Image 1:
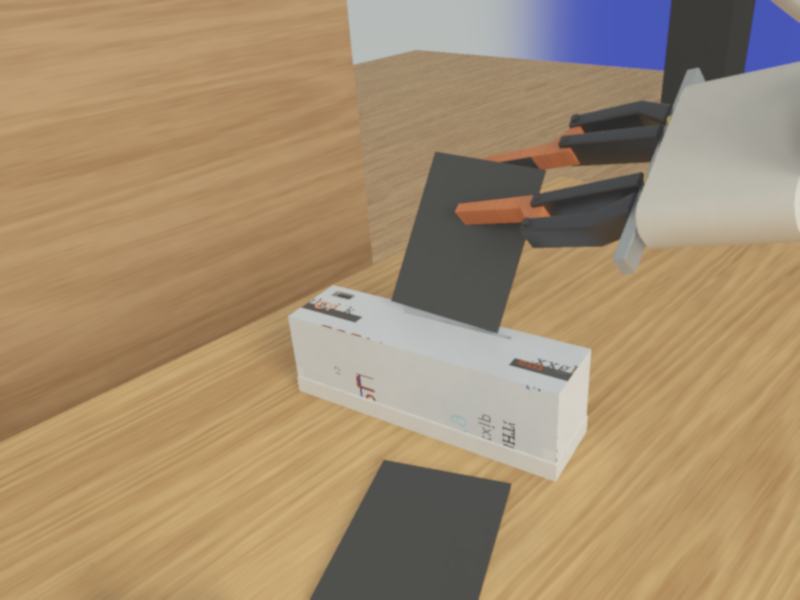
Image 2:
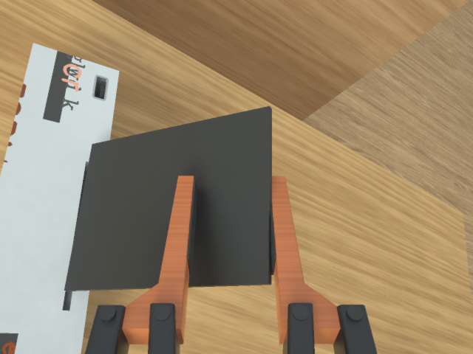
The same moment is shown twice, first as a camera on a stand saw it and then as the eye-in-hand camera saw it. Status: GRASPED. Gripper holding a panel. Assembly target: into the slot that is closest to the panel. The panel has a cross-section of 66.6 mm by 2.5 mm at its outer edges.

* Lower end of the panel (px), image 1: (442,316)
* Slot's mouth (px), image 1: (454,323)
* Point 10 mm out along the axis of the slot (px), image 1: (453,307)
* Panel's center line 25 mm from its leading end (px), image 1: (455,272)
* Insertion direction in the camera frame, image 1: [0.07, 0.88, 0.48]
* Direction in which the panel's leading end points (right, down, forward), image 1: [-0.28, 0.96, 0.01]
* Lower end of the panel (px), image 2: (80,212)
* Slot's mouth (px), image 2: (78,230)
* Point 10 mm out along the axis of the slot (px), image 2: (83,224)
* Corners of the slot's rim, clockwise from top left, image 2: (85,161), (92,162), (69,310), (62,310)
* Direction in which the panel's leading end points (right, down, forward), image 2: [-0.91, 0.13, 0.40]
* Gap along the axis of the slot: 3 mm
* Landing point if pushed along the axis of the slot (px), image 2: (79,214)
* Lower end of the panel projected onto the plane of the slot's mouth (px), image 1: (442,321)
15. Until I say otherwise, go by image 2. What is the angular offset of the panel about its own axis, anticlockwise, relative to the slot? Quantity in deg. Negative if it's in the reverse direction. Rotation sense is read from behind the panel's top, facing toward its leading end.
-1
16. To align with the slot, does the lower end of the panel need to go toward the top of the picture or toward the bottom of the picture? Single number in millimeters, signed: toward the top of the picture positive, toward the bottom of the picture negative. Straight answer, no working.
-7
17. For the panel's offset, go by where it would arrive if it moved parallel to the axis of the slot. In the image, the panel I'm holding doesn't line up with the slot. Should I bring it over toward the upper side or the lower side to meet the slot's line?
lower
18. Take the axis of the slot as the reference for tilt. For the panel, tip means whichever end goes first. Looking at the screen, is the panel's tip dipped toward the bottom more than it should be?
No
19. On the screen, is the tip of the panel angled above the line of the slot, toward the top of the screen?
Yes
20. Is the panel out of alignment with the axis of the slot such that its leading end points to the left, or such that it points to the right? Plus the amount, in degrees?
34 deg left
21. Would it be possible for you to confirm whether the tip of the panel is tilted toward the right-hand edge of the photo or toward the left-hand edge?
It is tilted toward the left-hand edge.
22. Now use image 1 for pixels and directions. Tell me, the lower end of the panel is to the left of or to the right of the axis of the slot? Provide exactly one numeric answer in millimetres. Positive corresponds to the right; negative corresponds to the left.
-7
